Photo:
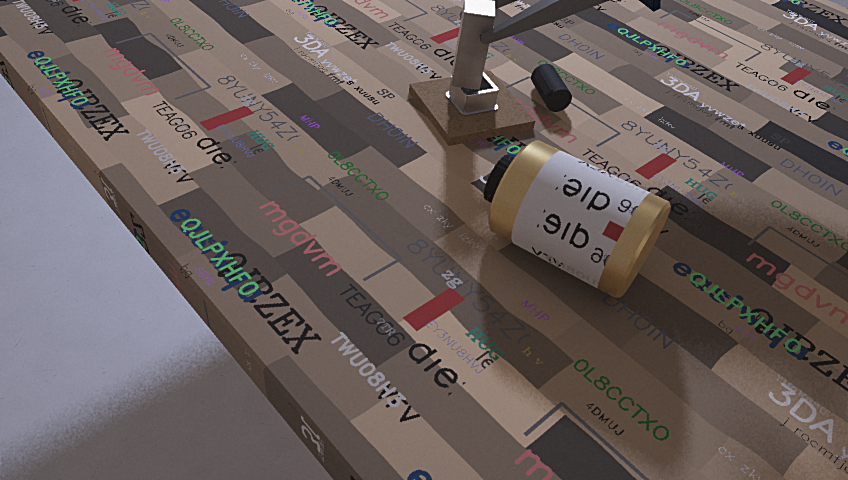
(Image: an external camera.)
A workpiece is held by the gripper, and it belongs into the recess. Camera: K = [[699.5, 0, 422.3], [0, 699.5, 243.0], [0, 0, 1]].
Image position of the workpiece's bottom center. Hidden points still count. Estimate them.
(465, 80)
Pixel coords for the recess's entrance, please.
(474, 82)
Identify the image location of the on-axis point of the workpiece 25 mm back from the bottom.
(471, 50)
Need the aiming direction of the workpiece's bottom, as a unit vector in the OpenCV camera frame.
[-0.12, 0.67, 0.73]
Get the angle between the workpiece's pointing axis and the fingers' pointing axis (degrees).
70
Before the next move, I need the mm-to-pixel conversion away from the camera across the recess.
0.7
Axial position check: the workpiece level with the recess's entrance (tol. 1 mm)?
no
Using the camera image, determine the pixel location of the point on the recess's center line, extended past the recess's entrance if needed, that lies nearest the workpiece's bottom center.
(475, 78)
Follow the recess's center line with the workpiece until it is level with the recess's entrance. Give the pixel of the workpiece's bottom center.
(464, 84)
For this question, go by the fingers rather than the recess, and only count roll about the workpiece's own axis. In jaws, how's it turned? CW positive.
+28°
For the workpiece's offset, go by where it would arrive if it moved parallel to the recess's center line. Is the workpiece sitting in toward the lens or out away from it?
in
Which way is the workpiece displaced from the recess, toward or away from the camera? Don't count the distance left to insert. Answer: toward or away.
toward
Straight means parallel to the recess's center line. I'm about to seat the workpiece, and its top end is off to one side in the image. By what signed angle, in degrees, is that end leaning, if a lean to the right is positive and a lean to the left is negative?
2°
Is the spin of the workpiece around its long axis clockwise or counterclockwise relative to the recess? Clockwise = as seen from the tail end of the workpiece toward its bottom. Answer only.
clockwise
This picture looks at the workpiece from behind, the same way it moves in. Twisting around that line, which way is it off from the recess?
Clockwise.
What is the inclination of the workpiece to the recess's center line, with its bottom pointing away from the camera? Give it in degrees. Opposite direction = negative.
2
